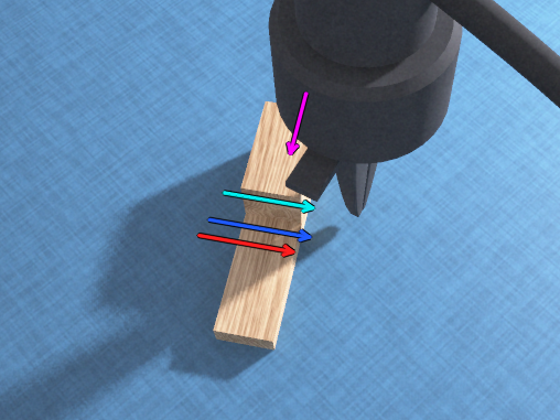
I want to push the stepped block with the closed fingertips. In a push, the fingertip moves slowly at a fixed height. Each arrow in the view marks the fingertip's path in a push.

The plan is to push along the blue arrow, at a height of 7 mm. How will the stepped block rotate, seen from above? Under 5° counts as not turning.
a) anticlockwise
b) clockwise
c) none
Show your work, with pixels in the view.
The push goes from (209, 219) to (309, 237).
In the view, it goes mostly right.
The center of mass is at (277, 198). Projected to the push's height, it's at (278, 206).
The push's line passes below the center of mass.
Pushing right, below the center of mass, turns it counterclockwise.
Answer: a
